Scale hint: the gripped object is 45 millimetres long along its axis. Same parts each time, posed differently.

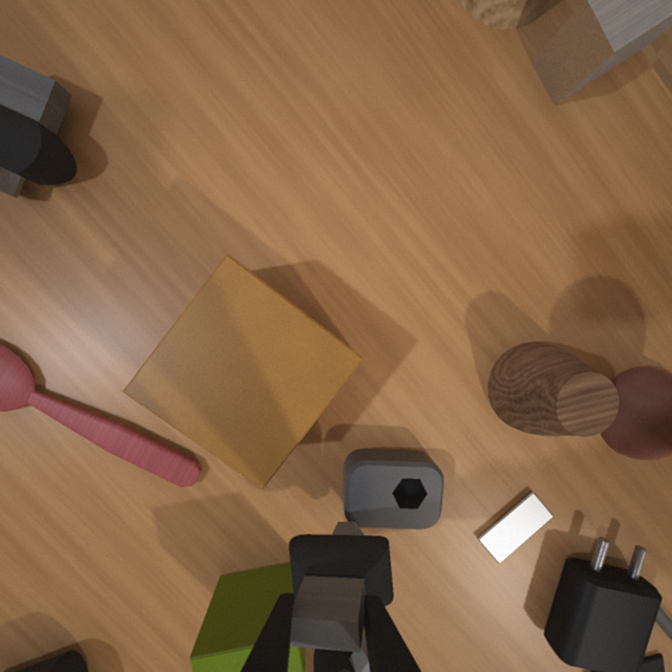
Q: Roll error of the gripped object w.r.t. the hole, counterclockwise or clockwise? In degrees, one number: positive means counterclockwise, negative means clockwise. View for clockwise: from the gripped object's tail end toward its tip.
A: +9.1

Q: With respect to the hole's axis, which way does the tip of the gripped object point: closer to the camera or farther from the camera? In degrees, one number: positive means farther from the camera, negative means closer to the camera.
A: +4.6

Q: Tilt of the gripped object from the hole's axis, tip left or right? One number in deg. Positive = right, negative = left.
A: +13.5

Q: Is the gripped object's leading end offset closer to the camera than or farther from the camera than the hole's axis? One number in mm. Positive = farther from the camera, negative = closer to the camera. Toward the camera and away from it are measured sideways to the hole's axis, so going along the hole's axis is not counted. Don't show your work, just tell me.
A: +7.5

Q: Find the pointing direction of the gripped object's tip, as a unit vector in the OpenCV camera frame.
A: [0.18, -0.06, 0.98]

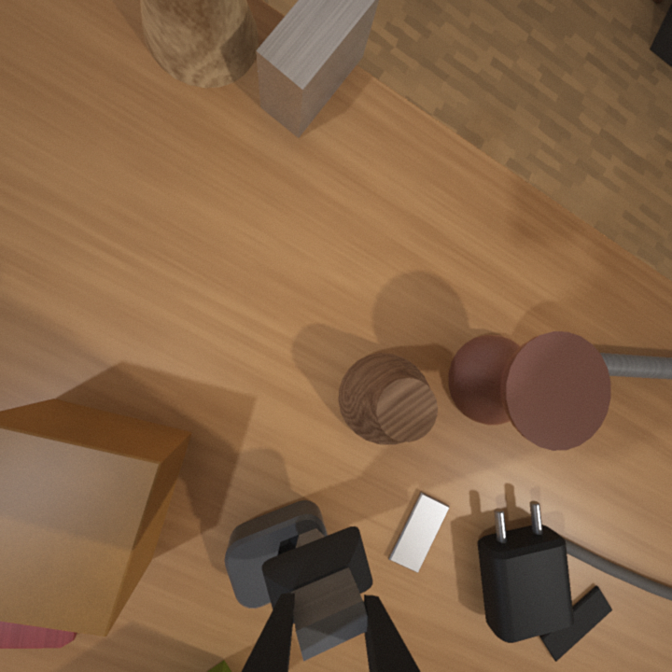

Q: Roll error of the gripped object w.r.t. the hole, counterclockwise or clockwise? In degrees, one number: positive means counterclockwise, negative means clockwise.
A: -2.6

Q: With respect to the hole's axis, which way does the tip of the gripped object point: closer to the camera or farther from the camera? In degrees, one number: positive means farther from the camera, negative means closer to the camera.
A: +1.9

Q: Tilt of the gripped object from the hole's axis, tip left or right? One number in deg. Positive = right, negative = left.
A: -3.2

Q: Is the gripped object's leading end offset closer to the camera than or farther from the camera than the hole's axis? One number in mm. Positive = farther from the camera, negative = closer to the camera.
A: -1.9

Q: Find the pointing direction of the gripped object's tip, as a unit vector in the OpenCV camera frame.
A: [-0.22, 0.05, 0.98]

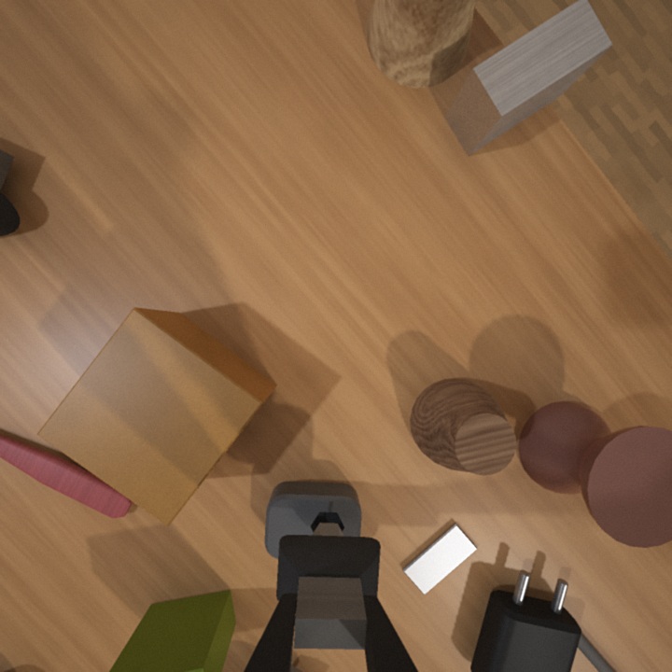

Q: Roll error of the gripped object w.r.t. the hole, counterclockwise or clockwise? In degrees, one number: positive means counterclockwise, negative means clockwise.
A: 0.0

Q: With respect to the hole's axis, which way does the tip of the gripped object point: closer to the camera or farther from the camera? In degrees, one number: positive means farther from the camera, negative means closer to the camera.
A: 0.0

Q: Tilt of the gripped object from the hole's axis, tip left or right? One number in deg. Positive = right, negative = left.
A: 0.0

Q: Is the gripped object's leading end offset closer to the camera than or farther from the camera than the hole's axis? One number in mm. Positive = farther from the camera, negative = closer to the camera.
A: 0.0

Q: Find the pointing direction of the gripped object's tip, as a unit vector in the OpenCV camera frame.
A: [-0.05, -0.03, 1.00]

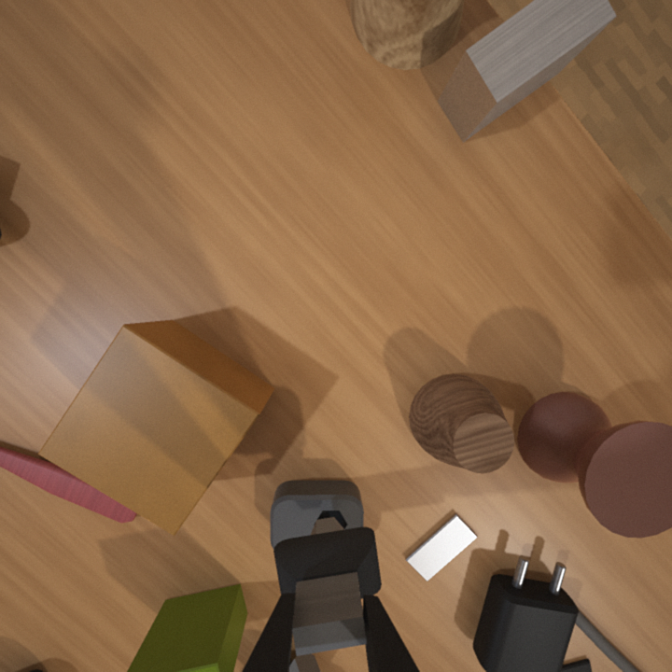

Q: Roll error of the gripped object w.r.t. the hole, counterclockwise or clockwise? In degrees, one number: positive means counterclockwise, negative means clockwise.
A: +9.1

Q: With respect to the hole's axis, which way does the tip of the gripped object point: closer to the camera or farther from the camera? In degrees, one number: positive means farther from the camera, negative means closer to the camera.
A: 0.0

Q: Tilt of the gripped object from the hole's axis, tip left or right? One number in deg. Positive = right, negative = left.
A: 0.0

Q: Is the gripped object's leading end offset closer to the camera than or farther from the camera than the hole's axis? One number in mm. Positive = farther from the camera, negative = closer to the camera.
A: -4.2

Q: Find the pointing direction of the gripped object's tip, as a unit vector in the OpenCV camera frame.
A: [-0.04, -0.10, 0.99]

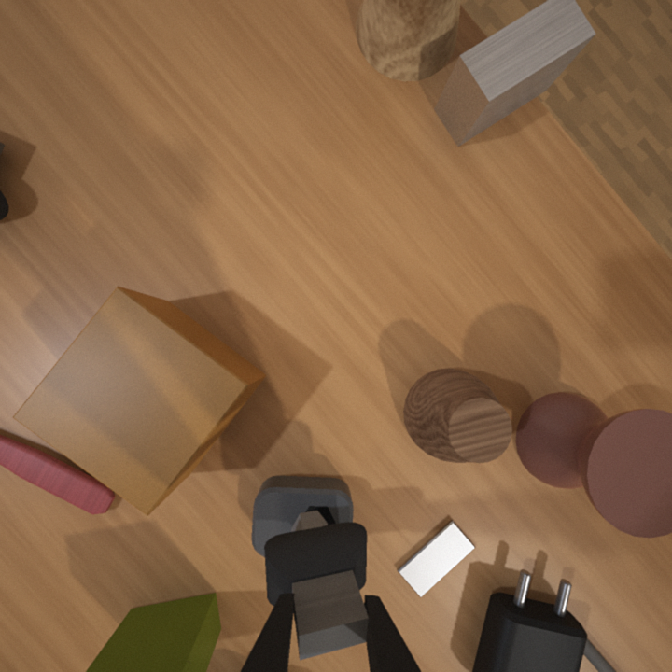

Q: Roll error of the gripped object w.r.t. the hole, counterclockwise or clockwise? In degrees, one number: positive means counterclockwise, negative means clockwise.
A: +5.4

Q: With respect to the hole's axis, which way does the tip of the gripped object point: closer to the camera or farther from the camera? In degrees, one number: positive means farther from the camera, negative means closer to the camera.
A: -12.7

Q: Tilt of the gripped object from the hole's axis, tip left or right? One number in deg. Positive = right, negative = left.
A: -11.8

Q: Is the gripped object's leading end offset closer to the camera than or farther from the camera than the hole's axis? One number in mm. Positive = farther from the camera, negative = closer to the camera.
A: -0.1

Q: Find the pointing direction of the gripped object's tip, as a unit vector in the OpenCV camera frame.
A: [-0.24, -0.21, 0.95]
